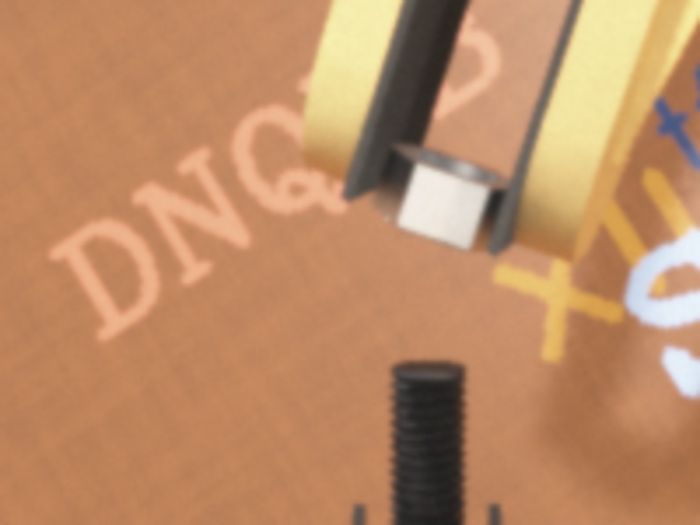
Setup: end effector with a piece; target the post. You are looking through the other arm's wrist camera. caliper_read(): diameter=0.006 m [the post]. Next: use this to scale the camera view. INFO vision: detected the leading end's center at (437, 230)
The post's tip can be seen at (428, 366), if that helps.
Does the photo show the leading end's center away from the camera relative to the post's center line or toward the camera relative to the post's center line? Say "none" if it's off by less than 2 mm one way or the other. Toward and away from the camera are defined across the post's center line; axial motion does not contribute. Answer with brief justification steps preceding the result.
Leading end at (437, 230), post at (428, 366)
Gap along the axis ≈ 9.8 mm
Pushed straight on, it lands at (436, 357)
Its miss has a component of 9.1 px away from the camera
Scale that way ≈ 2.51 px/mm
Offset = 9.1 / 2.51 = 3.6 mm
Answer: Away
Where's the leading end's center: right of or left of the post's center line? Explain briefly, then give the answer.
Leading end at (437, 230), post at (428, 366)
Gap along the axis ≈ 9.8 mm
Pushed straight on, it lands at (436, 357)
Its miss has a component of 8.2 px right
Scale that way ≈ 13.19 px/mm
Offset = 8.2 / 13.19 = 0.6 mm
Answer: Right
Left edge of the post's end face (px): (389, 366)
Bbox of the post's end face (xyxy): [390, 359, 466, 374]
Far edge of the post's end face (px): (428, 359)
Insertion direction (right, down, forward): [0.00, 0.99, 0.17]
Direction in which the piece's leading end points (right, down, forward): [-0.31, 0.93, 0.22]
